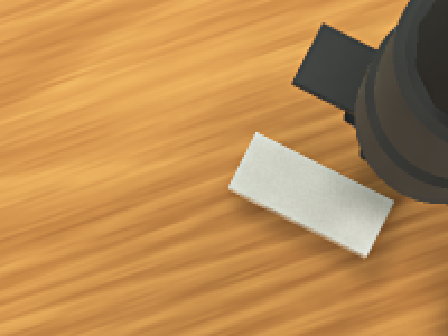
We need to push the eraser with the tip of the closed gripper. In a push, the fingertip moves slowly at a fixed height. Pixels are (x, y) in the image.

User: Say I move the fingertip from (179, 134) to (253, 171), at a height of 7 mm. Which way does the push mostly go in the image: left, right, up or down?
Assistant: right

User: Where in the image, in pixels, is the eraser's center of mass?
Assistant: (310, 195)

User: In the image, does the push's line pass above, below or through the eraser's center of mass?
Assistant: Through it

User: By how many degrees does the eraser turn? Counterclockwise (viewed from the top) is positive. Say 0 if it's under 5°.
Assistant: 0
